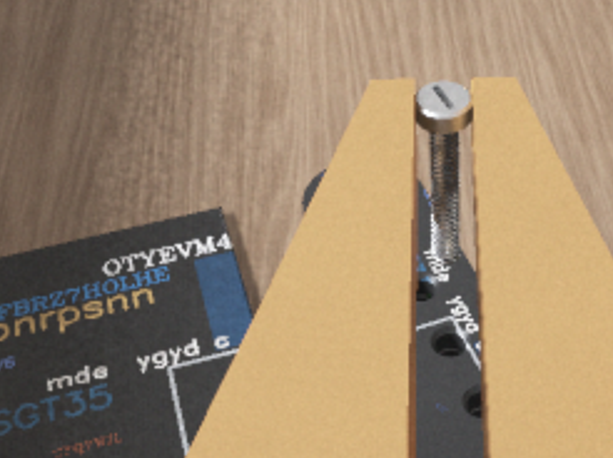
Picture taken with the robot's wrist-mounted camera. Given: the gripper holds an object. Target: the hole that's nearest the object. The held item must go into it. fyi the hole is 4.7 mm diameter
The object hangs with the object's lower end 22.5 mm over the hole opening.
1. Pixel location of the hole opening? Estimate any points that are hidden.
(450, 341)

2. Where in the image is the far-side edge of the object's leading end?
(446, 244)

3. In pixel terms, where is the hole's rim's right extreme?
(465, 341)

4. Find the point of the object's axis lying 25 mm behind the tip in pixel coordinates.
(443, 114)

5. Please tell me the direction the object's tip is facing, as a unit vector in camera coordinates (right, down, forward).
[0.04, 0.82, 0.57]

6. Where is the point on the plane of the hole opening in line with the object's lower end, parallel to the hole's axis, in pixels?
(448, 362)

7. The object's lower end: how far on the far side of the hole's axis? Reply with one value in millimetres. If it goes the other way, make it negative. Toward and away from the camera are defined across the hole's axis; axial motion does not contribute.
-4.0

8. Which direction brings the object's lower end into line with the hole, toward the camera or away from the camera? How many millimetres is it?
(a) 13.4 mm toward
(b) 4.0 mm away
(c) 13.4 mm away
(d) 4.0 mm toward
b

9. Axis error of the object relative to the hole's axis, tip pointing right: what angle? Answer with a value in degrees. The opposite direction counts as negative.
0
